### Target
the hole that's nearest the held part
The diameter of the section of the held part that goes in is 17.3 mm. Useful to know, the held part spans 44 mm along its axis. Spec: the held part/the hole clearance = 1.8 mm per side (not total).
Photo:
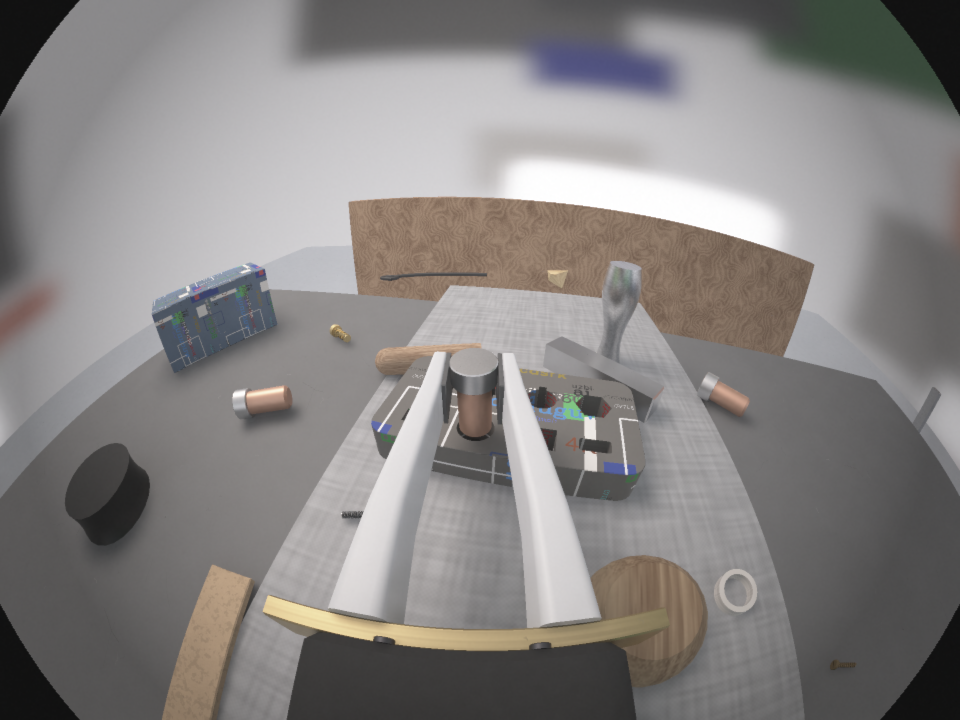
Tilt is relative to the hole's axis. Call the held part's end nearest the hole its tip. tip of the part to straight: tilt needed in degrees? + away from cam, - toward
-4°

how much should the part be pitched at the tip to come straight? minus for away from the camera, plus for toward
+4°

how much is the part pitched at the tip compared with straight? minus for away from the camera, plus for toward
-4°

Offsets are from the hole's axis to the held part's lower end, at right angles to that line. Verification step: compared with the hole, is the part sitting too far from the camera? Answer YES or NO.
NO

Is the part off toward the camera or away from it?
toward

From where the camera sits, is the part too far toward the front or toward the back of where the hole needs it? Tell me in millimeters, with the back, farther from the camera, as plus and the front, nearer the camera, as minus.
-1.9 mm
